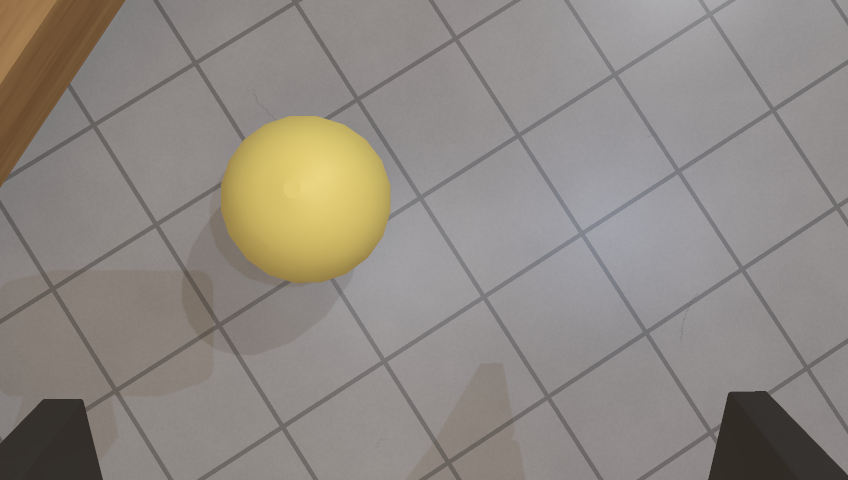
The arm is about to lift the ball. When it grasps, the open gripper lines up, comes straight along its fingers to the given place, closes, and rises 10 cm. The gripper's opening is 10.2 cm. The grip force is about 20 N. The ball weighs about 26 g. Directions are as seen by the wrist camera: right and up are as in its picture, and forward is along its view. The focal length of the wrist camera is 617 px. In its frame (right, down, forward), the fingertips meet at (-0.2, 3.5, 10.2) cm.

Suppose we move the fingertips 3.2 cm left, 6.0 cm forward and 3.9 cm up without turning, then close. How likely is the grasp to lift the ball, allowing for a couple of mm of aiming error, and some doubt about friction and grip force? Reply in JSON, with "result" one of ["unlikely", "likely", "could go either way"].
{"result": "likely"}

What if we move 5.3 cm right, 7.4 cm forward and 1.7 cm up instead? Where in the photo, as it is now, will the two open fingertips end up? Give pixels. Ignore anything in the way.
(424, 303) and (780, 300)

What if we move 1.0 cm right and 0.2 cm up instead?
(159, 441) and (777, 433)
